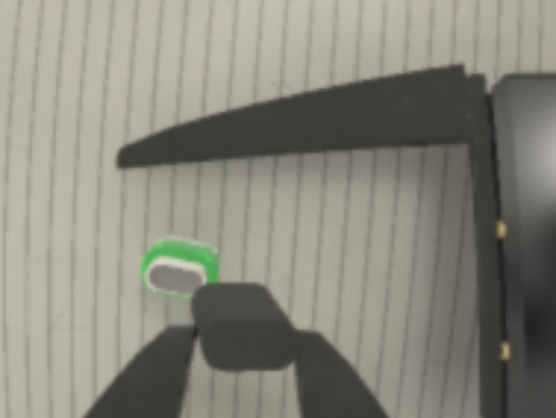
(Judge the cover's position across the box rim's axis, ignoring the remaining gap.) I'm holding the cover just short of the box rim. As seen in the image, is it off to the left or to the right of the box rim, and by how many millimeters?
To the right, 15.7 mm
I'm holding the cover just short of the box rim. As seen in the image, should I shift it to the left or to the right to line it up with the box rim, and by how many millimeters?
To the left, 15.7 mm
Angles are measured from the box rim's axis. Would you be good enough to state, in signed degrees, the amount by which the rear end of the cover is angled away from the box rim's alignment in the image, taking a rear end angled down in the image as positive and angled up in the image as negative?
+4°
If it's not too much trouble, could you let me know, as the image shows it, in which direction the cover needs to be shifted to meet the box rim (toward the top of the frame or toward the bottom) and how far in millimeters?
Toward the top of the frame, 2.9 mm
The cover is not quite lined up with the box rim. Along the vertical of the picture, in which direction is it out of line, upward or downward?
Downward
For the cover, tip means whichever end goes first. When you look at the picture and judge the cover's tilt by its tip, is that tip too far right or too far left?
The tip is too far left.
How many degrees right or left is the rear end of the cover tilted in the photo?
8° right.
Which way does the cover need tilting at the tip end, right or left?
Right
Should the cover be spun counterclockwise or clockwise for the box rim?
Clockwise
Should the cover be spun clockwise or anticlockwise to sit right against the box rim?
clockwise
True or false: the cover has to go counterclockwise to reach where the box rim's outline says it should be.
False.
